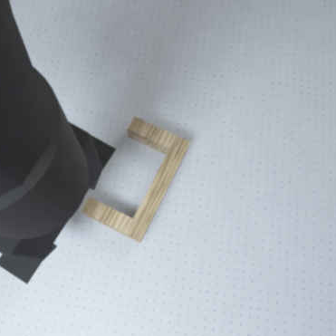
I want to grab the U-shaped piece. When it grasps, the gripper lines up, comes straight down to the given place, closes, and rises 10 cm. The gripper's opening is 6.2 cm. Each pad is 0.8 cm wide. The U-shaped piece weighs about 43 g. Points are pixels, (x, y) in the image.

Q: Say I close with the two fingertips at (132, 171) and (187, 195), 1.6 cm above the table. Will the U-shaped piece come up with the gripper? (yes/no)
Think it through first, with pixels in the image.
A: Way in: clear.
The fingers overlap it by 0.4 cm from their tips.
Width at the pads: 1.6 cm
Once gripped, the pads press on it head-on.
Weight: about 43 g
Center of mass: (145, 182), 1.5 cm horizontally from the middle of where it's gripped
The pads can hold that.
Answer: yes
